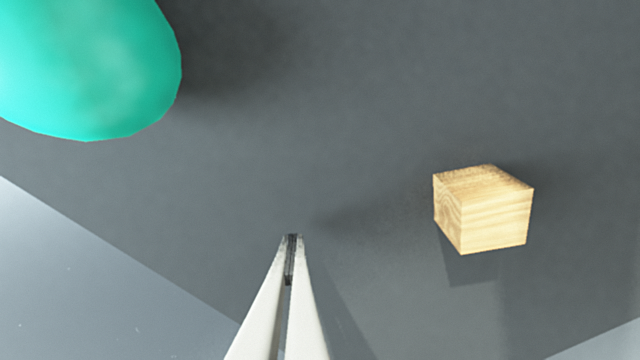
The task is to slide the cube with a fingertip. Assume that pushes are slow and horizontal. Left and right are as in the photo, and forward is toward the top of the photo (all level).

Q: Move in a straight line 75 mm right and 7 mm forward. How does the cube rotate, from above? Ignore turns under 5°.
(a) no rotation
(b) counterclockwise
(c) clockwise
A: b
